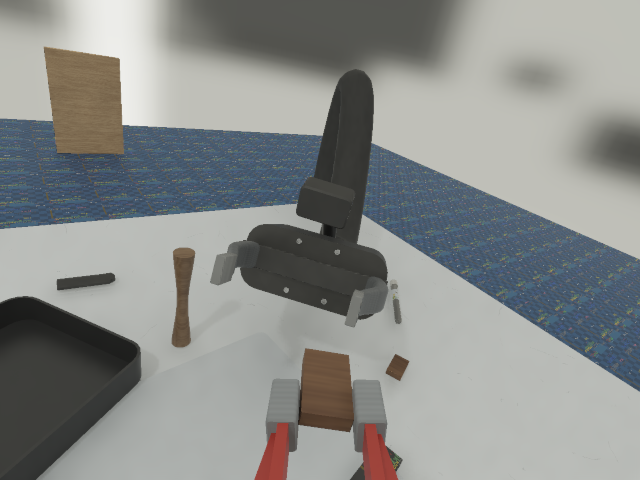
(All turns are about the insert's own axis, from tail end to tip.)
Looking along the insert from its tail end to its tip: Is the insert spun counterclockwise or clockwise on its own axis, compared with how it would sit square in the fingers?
Clockwise
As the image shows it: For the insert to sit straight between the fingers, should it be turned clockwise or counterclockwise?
Counterclockwise
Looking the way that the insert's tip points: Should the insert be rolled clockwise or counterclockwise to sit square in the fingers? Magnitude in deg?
10° counterclockwise
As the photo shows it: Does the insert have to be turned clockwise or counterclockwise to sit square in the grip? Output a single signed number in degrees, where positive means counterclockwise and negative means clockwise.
10
